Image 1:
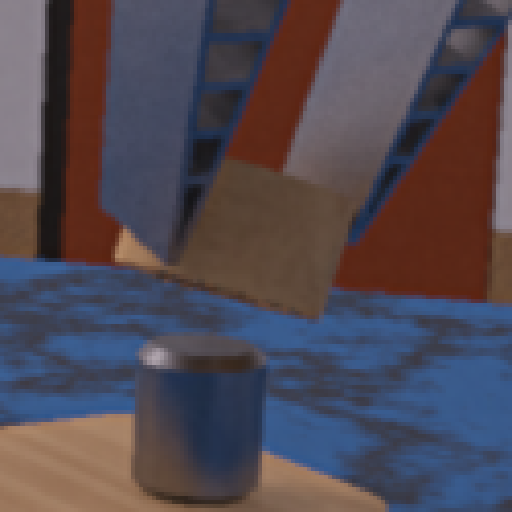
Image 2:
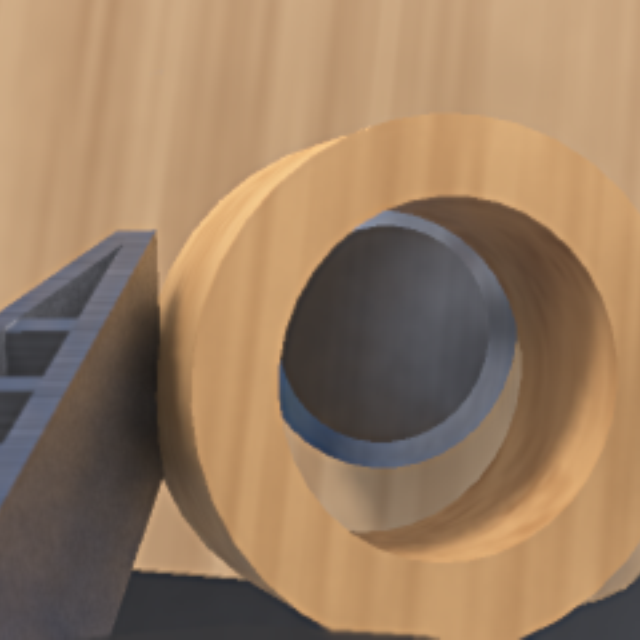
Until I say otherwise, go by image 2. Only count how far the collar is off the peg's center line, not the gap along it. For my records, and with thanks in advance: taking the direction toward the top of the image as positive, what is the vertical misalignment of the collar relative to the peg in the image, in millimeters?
-2 mm

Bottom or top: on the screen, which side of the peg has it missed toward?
bottom

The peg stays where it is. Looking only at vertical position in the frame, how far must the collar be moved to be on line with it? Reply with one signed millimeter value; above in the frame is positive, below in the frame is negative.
+2 mm

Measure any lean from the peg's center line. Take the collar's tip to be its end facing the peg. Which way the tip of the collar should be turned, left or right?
It should be turned to the right.
